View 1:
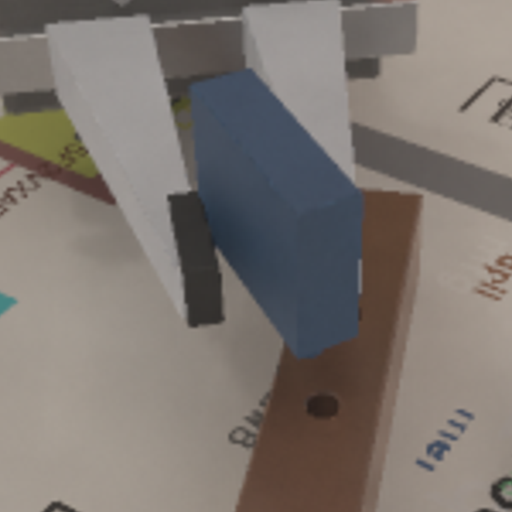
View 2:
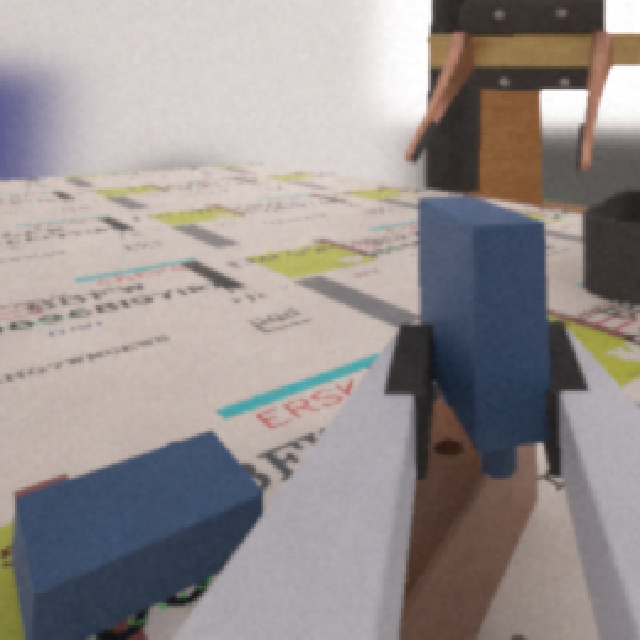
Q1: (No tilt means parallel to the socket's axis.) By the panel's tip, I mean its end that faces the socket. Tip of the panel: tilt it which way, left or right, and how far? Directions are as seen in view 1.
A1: 2° to the right
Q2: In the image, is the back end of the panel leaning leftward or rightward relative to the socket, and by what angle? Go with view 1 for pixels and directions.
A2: Rightward, 2°
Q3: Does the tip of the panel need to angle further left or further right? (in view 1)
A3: Further right
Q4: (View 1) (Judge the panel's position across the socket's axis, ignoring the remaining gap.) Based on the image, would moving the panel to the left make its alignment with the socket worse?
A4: Yes
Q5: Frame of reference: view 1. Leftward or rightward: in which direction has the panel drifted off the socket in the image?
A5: Leftward
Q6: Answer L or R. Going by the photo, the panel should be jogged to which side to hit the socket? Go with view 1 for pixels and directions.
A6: R
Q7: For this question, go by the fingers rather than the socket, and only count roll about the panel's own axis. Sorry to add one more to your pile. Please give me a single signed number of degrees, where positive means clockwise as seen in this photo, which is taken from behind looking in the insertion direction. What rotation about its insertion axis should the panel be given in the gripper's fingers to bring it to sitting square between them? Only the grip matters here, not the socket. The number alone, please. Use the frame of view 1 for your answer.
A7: 16
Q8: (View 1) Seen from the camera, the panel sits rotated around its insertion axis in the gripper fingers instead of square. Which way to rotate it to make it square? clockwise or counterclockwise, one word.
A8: clockwise
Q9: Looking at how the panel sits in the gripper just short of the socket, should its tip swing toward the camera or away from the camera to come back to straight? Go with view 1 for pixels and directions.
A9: Its tip should swing 2° toward the camera.
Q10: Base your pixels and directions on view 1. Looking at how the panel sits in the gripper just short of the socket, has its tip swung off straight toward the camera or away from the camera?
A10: Its tip has swung 2° away from the camera.
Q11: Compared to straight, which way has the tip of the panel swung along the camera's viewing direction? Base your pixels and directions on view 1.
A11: Away from the camera
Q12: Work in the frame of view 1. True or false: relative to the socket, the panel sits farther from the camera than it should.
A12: True
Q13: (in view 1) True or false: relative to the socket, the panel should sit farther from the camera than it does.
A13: False
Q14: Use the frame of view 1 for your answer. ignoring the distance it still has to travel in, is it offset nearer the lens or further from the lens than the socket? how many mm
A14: further from the lens, 3.1 mm
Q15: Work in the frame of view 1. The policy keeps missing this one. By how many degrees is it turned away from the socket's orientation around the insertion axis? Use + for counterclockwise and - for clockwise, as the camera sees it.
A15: 39°
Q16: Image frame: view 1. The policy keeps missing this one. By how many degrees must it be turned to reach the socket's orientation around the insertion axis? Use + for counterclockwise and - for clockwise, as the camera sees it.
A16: -39°
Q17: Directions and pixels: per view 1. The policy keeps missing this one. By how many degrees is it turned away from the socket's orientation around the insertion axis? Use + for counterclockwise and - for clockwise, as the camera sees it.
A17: 39°
